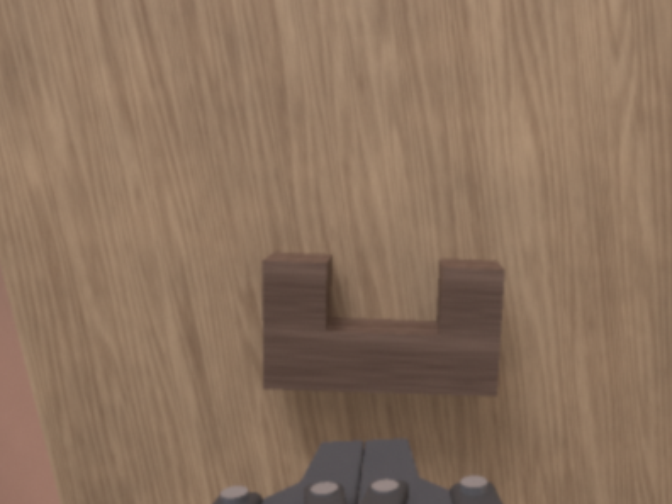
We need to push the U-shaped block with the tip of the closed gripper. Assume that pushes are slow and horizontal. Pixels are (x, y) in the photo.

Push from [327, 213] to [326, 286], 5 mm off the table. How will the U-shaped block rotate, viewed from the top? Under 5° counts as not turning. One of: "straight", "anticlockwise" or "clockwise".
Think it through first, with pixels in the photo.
In the photo, it goes mostly down.
The center of mass is at [383, 332]. Projected to the push's height, it's at [383, 327].
The push's line passes left of the center of mass.
Pushing down, left of the center of mass, turns it counterclockwise.
Answer: anticlockwise
